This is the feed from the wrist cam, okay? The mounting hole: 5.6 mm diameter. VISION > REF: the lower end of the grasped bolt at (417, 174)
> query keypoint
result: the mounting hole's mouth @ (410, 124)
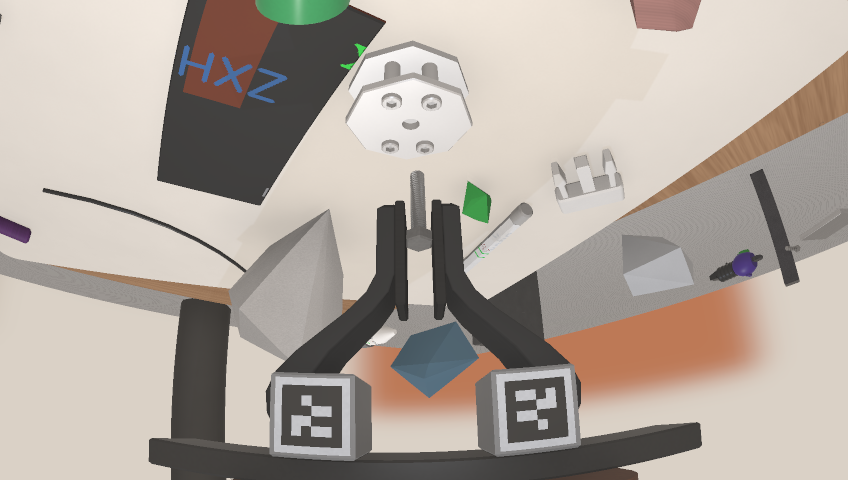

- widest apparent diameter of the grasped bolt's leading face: 14 px
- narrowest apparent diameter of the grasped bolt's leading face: 10 px
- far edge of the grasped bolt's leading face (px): (417, 179)
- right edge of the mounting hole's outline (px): (419, 124)
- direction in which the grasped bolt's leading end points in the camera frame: [-0.03, -0.82, 0.57]
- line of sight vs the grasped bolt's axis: 46 deg
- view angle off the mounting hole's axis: 51 deg
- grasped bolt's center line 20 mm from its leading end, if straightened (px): (418, 241)
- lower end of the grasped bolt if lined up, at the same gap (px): (411, 184)
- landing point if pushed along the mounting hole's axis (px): (415, 113)
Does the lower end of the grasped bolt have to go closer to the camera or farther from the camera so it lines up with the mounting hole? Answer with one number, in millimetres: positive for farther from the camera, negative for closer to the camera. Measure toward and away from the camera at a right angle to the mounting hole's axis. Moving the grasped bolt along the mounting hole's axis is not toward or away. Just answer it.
+5
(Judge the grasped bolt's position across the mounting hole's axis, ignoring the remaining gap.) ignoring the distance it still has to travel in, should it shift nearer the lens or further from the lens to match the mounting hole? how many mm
further from the lens, 5 mm
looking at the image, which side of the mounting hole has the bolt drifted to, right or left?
right
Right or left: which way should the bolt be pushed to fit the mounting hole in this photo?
It should be pushed to the left.
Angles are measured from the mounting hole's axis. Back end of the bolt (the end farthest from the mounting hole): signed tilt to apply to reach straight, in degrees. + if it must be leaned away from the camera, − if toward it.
11°
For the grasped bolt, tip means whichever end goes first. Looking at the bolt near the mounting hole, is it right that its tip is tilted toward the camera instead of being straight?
No
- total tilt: 11 deg
